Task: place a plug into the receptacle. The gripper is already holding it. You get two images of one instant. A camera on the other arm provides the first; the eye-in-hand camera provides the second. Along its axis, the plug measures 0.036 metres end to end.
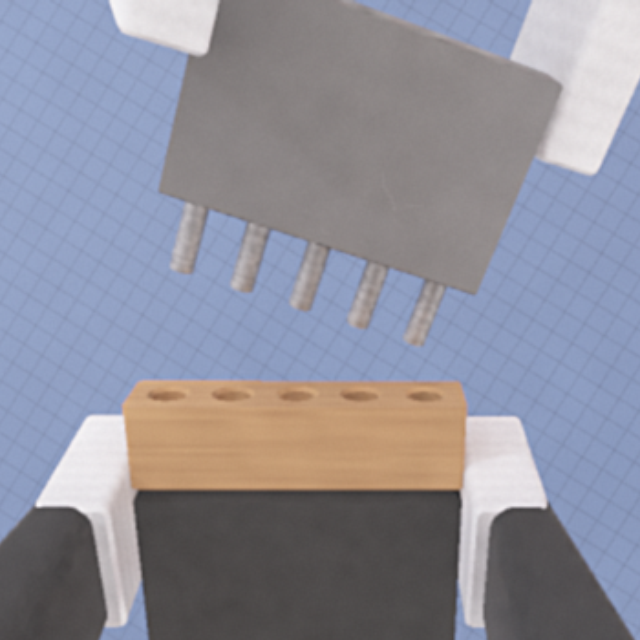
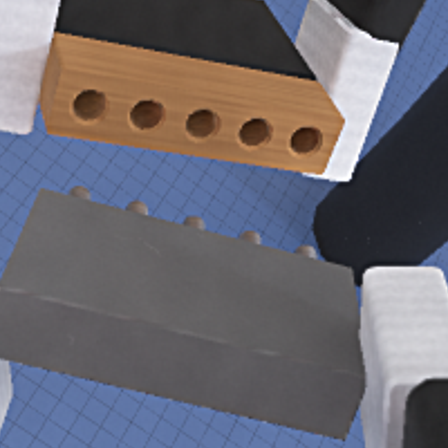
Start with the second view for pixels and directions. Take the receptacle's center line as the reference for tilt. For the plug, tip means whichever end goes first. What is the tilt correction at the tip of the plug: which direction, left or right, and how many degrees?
Left, 11°
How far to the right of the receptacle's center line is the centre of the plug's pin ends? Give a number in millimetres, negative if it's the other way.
-6.6
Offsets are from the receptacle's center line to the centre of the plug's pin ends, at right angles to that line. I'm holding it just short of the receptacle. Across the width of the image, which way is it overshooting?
To the left.
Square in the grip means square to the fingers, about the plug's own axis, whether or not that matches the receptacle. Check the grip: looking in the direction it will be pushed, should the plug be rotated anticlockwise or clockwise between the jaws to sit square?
It should be rotated anticlockwise between the jaws.
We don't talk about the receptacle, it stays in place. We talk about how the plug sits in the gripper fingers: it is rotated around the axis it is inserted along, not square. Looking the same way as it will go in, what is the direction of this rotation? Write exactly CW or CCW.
CW
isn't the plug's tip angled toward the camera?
no
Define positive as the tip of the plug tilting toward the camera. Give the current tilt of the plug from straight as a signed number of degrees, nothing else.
-16
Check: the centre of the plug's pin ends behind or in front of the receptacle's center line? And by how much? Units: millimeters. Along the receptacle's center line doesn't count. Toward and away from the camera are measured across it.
behind, 8.9 mm
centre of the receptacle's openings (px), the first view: (297, 393)
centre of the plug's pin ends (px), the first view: (300, 305)
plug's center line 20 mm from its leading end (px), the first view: (347, 158)
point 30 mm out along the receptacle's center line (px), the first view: (289, 141)
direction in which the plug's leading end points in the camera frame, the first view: [-0.32, 0.83, 0.46]
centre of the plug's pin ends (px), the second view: (193, 226)
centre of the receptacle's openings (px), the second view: (201, 125)
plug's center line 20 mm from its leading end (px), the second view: (186, 294)
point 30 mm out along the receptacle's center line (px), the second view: (263, 253)
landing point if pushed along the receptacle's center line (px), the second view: (180, 193)
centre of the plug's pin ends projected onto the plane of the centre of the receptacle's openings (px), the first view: (301, 365)
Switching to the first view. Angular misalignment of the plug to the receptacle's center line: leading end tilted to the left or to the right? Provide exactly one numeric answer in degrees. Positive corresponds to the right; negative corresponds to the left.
-18
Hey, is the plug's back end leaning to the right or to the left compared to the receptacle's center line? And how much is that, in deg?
right, 18 deg
